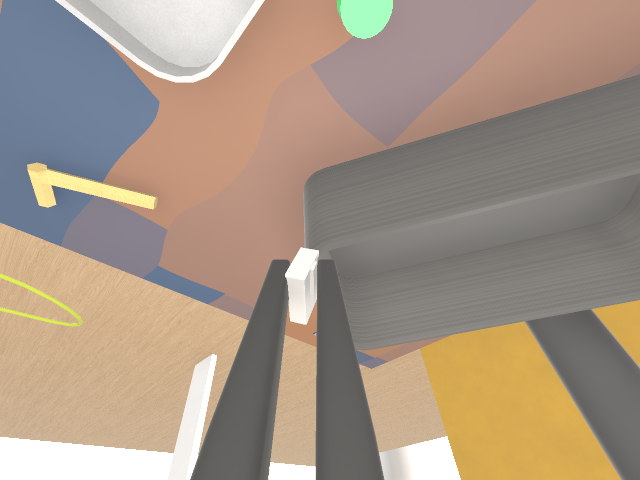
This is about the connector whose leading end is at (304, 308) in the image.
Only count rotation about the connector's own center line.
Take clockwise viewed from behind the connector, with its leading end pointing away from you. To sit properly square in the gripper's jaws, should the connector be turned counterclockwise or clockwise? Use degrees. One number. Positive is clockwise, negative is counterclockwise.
-16

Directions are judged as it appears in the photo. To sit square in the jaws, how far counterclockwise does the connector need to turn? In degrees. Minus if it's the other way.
16
